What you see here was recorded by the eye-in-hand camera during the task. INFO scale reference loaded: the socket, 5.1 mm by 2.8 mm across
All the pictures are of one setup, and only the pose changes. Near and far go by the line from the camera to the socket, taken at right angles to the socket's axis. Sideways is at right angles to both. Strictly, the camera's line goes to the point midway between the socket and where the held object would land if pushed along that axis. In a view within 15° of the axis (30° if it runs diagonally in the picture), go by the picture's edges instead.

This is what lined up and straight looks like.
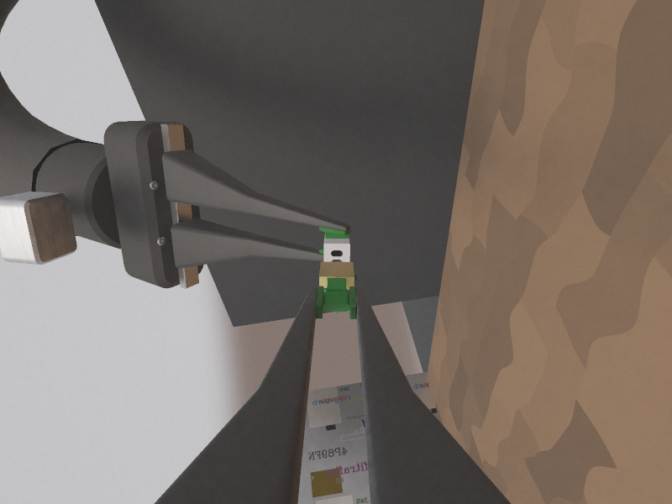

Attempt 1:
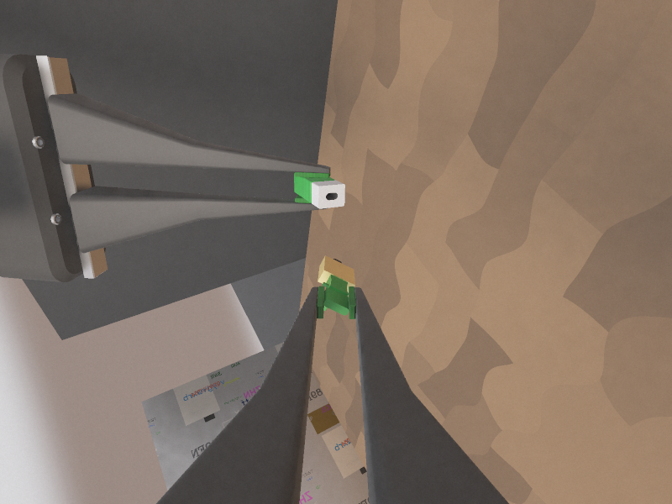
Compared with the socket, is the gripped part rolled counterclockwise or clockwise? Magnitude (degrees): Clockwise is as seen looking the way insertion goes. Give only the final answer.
clockwise, 27°
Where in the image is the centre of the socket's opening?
(331, 196)

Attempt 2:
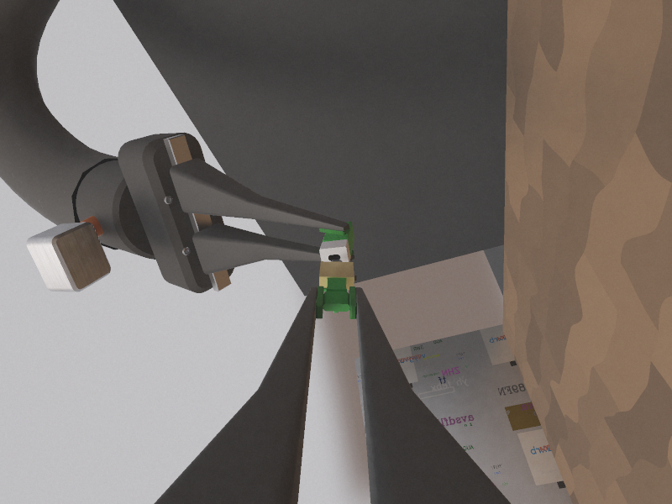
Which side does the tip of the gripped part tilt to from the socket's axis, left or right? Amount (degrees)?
left, 5°
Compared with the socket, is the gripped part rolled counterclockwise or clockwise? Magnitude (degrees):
clockwise, 11°
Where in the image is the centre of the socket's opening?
(334, 257)

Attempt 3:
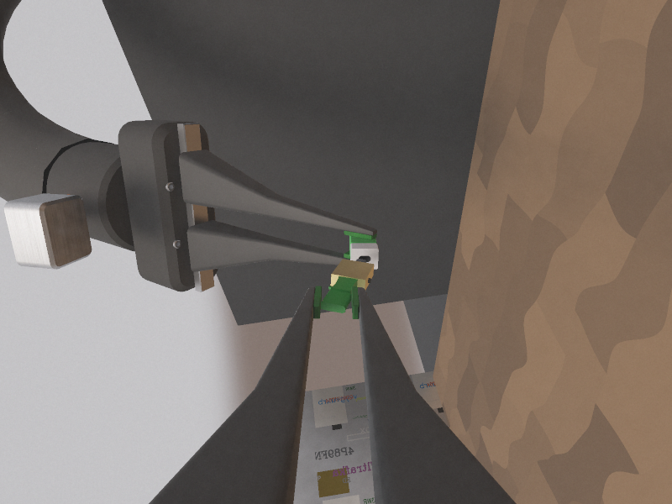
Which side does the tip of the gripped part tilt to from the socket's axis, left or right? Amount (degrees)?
right, 16°
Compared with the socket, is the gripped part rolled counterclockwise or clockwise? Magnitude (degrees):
clockwise, 3°
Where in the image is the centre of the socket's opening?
(364, 258)

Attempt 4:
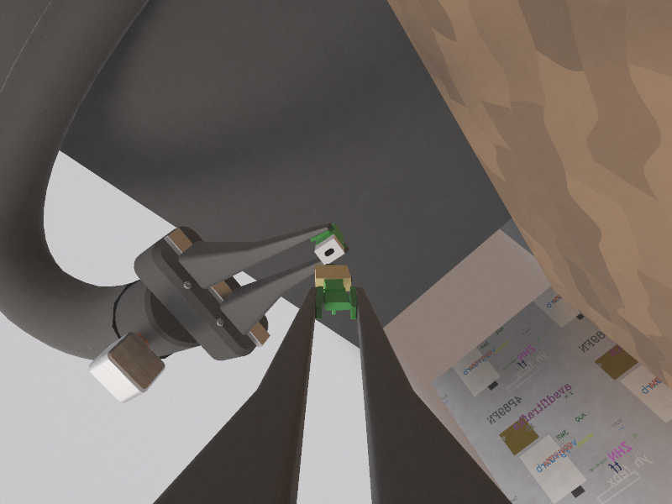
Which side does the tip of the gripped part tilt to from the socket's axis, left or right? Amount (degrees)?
left, 4°
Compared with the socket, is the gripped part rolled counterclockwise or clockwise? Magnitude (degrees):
clockwise, 36°
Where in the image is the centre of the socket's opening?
(329, 252)

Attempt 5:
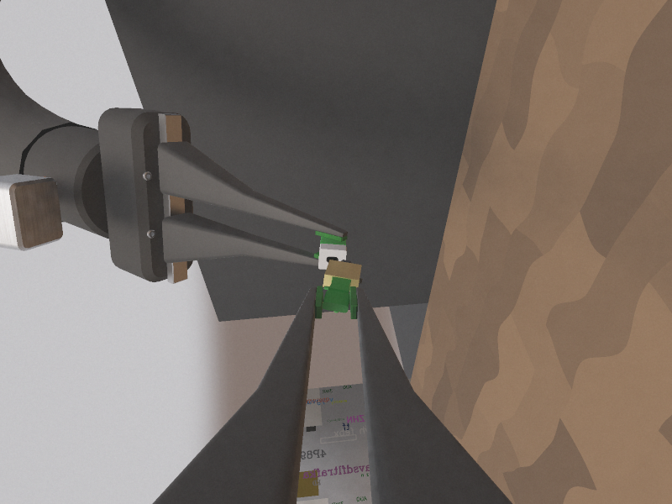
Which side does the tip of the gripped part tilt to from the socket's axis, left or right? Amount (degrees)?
right, 6°
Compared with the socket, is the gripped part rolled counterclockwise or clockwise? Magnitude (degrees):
clockwise, 3°
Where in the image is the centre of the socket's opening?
(332, 259)

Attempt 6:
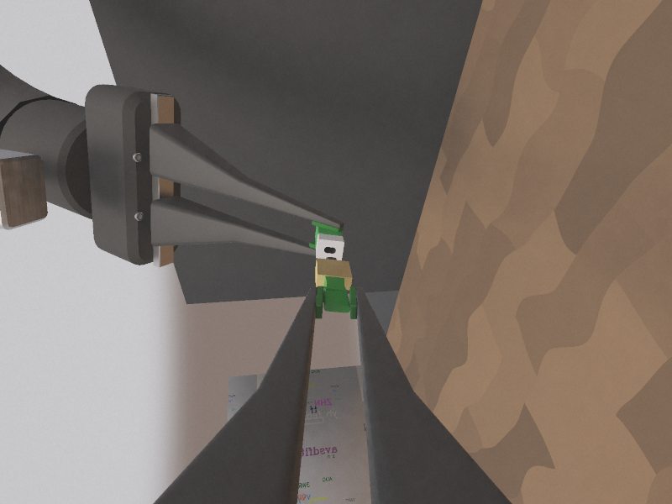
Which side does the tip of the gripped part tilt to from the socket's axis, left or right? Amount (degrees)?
0°
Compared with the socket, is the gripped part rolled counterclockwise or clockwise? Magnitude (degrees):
0°
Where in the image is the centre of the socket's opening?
(330, 250)

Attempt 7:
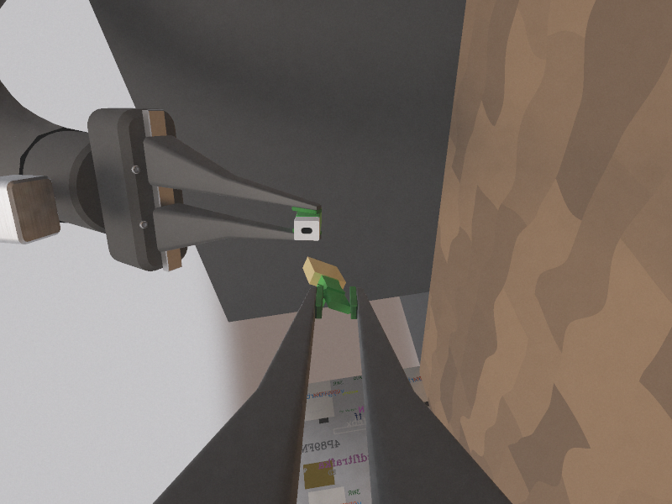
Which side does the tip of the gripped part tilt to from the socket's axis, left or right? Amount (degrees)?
left, 13°
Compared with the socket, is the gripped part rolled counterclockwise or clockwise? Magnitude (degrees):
clockwise, 24°
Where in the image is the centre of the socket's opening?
(306, 230)
